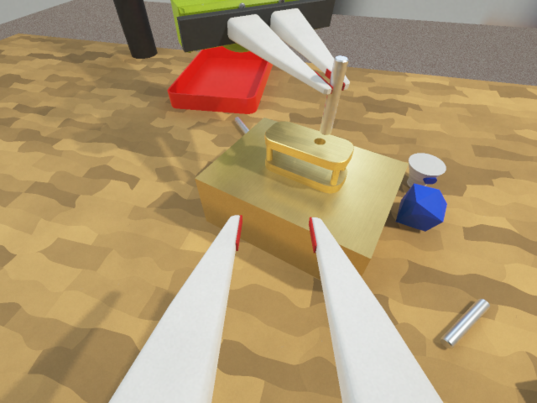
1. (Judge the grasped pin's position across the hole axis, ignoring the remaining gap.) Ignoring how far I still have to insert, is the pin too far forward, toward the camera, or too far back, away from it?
It's too far forward.

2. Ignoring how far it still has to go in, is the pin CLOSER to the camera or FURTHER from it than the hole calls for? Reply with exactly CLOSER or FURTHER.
CLOSER

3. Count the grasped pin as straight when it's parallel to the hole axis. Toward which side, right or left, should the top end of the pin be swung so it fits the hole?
left

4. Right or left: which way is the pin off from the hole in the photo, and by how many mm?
Right, 3 mm
